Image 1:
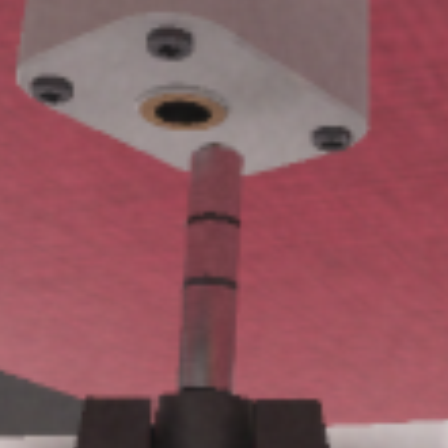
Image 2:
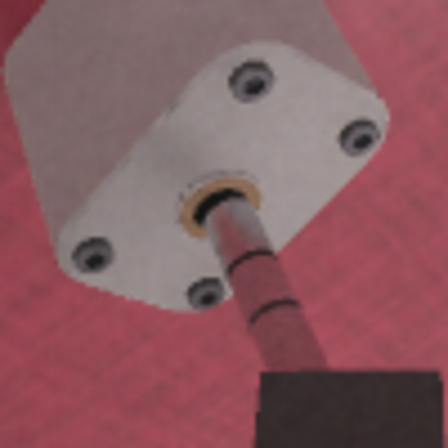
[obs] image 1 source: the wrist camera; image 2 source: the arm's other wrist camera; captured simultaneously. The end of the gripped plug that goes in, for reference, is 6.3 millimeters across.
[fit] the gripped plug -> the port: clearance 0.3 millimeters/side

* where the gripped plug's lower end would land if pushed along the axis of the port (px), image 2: (215, 185)
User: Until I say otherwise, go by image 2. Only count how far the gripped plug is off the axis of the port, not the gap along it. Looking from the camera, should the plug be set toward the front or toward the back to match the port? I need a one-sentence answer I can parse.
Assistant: It should be set toward the back.
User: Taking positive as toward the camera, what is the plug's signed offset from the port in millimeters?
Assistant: +4.4 mm
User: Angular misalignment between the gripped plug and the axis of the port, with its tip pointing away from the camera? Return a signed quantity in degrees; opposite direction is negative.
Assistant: 0
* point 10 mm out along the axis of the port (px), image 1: (177, 190)
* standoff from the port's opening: 0.48 cm
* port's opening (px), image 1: (182, 112)
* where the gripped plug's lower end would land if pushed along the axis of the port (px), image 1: (219, 114)
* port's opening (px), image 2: (220, 209)
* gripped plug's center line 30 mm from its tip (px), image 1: (205, 401)
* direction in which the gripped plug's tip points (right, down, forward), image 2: [-0.44, -0.70, 0.56]
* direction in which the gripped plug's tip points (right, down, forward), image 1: [0.02, -0.95, 0.32]
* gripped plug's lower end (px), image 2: (227, 213)
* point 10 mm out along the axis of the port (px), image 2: (247, 268)
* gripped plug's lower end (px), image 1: (217, 150)
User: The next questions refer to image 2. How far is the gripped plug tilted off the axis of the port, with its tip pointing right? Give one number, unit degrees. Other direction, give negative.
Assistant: 0
